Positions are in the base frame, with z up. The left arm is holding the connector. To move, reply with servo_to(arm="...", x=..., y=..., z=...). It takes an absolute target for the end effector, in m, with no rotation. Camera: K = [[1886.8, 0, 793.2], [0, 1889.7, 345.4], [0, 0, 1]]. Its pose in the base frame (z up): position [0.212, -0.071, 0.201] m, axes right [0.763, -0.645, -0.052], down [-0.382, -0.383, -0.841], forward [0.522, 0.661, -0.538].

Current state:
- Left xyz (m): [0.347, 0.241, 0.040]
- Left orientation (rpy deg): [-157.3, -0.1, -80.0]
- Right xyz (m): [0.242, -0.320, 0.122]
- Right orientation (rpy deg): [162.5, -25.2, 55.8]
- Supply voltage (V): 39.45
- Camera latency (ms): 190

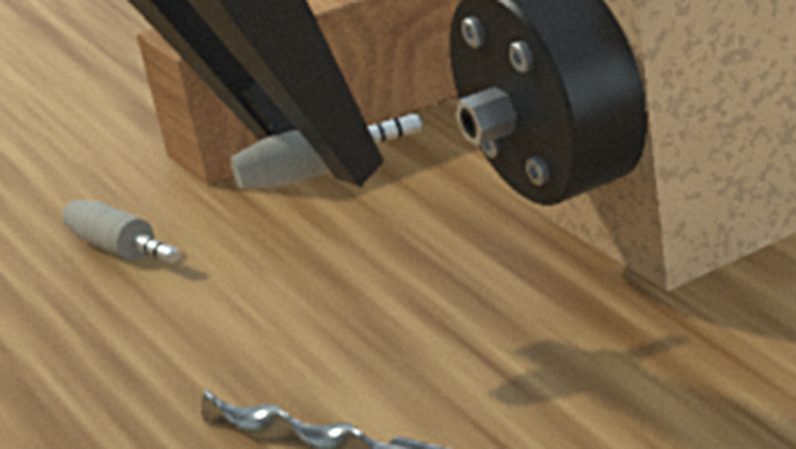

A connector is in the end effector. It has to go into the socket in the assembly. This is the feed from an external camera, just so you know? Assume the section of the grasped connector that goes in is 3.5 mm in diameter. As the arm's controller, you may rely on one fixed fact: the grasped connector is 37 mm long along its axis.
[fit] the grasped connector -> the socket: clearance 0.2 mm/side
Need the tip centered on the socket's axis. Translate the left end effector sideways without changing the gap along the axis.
servo_to(arm="left", x=0.347, y=0.241, z=0.036)
